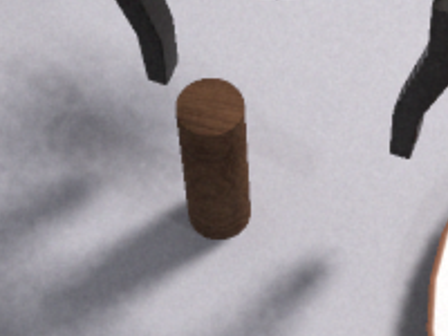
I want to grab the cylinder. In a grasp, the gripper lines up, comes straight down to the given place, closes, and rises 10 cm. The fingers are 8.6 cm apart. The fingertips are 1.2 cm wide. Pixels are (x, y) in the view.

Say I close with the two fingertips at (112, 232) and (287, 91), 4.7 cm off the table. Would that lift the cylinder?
Yes.
